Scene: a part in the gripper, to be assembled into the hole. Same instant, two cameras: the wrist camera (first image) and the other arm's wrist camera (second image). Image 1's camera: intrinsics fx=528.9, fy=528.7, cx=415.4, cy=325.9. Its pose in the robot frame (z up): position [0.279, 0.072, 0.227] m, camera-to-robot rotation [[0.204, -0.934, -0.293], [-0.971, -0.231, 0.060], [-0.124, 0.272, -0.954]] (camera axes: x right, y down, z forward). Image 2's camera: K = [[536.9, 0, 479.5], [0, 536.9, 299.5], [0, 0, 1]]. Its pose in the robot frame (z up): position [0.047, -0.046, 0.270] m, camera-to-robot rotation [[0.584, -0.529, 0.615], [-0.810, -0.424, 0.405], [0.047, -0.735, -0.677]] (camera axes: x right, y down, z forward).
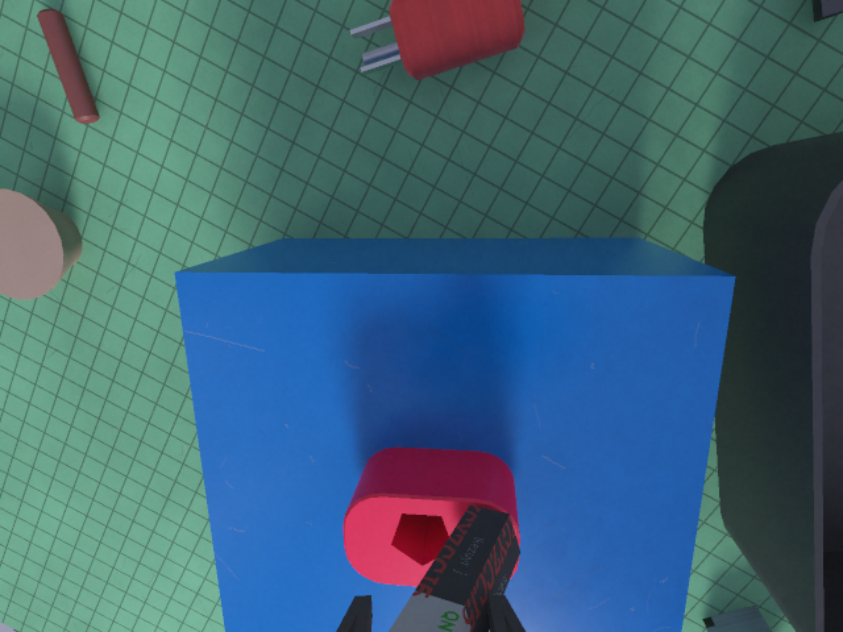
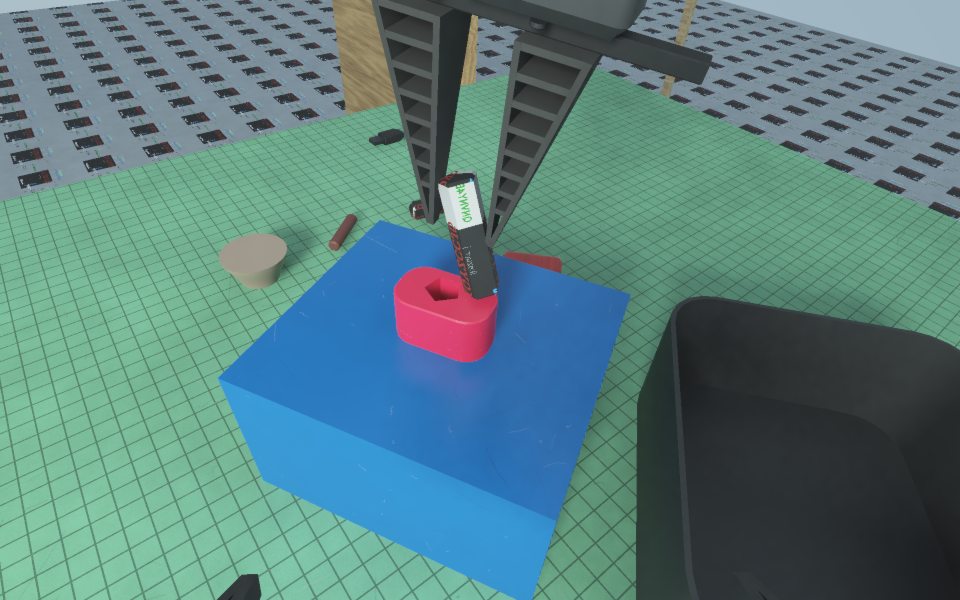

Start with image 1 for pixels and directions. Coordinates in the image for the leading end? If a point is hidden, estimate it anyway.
[490, 531]
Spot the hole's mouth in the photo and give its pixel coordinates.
[421, 538]
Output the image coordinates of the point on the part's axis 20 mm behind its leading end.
[463, 581]
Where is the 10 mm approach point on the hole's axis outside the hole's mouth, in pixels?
[417, 565]
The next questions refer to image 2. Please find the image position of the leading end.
[483, 291]
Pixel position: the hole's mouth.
[443, 289]
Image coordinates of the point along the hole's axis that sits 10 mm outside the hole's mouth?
[443, 272]
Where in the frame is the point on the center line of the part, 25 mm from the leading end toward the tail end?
[472, 241]
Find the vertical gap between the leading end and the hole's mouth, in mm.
2
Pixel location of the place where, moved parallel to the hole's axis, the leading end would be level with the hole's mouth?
[483, 294]
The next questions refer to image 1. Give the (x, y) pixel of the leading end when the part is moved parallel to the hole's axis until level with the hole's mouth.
[489, 526]
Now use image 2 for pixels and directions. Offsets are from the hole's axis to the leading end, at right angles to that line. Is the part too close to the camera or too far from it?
Too close
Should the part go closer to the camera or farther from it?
Farther
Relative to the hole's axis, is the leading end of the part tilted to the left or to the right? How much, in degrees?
14° right
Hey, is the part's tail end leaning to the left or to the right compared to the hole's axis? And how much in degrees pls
14° left
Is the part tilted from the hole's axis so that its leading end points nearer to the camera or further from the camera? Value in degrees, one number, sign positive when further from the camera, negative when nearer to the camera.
-10
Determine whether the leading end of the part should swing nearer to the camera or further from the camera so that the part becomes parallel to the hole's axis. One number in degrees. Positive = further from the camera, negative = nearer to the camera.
10
